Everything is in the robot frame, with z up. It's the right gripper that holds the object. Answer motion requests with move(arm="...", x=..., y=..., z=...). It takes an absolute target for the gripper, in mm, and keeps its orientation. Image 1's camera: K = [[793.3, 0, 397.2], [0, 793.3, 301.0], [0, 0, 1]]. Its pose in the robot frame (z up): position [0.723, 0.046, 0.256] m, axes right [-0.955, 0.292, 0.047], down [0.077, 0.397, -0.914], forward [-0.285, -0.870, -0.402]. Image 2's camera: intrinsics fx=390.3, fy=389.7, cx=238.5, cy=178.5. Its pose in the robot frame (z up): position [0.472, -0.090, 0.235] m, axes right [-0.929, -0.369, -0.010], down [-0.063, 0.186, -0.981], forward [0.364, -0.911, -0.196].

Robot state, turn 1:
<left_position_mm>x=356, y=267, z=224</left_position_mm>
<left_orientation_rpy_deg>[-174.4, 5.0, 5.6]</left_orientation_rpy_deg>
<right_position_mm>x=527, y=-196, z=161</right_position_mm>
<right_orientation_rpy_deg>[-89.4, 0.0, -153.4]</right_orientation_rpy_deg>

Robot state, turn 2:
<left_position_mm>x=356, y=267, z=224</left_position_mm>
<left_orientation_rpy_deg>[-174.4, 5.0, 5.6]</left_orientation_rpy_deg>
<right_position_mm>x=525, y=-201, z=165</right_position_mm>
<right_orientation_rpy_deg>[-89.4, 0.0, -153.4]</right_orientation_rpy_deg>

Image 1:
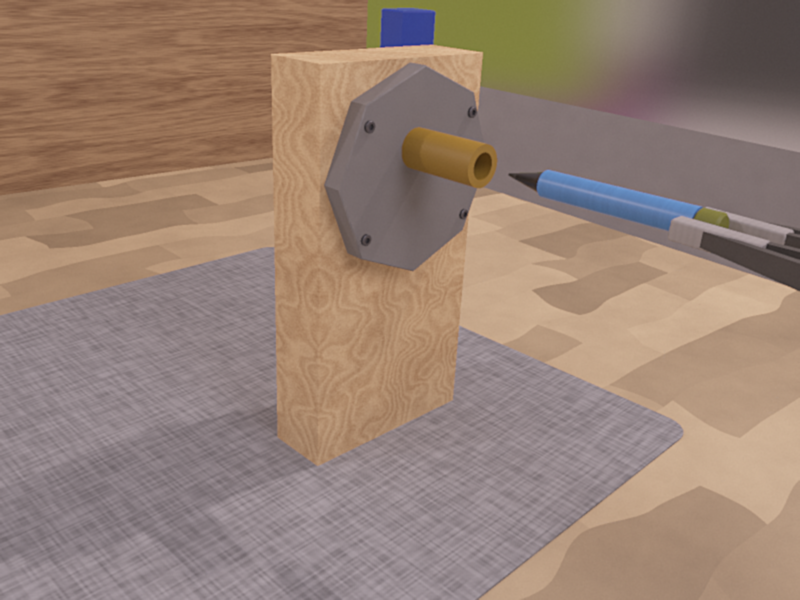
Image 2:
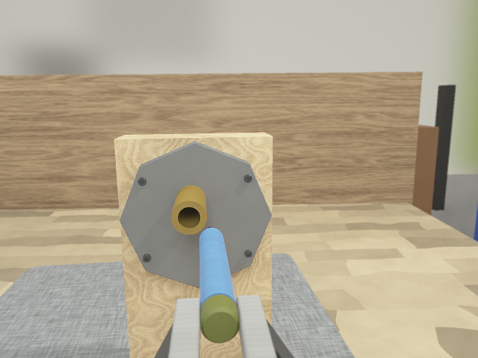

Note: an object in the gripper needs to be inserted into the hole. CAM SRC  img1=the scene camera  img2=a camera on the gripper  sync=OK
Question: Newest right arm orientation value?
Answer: [-89.4, 0.0, -153.4]

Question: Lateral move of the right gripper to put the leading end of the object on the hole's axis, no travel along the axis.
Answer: move(arm="right", x=536, y=-196, z=169)
